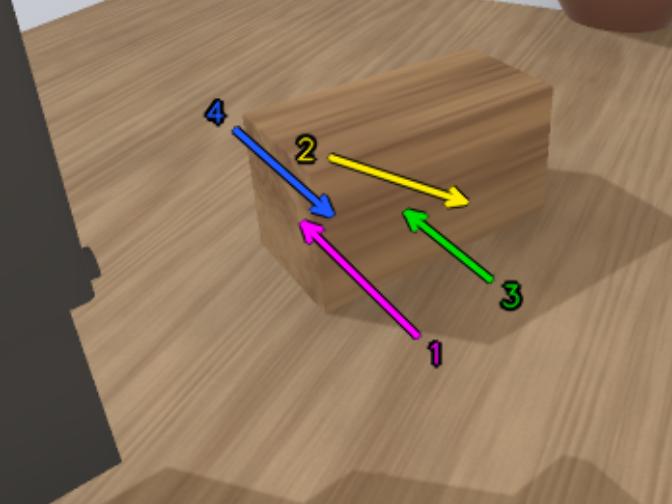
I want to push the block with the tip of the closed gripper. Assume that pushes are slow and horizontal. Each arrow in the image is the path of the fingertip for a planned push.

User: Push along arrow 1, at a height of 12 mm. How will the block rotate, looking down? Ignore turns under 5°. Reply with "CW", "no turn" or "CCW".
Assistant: CW
